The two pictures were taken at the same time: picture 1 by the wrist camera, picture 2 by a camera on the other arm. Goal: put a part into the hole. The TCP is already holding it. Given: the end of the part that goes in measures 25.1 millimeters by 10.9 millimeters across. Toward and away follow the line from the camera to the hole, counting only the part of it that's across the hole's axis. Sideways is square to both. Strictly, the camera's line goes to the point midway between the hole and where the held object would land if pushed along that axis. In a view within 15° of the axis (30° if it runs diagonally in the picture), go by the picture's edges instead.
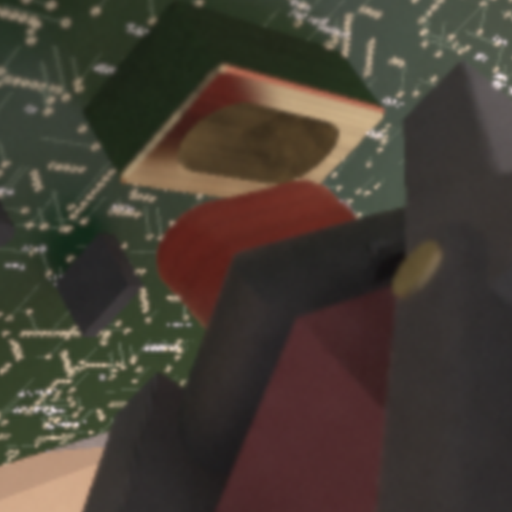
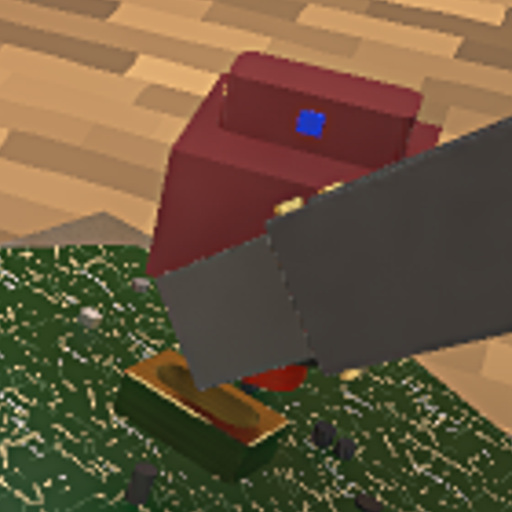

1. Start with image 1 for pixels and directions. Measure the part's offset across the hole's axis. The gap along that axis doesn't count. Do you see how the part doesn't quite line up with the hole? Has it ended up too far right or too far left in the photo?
It's ended up too far left.
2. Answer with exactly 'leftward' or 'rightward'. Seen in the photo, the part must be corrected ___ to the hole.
rightward
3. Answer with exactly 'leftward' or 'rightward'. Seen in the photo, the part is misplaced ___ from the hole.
leftward
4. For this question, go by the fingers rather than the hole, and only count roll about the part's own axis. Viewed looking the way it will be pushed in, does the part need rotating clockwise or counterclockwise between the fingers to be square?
clockwise
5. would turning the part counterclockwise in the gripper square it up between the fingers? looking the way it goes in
no
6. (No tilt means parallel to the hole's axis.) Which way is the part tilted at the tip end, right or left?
Left
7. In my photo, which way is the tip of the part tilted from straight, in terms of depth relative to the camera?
Away from the camera
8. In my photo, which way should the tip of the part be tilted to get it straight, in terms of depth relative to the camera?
Toward the camera
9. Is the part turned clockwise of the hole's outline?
No.
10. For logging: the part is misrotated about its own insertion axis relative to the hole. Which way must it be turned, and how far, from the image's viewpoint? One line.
clockwise 19 degrees
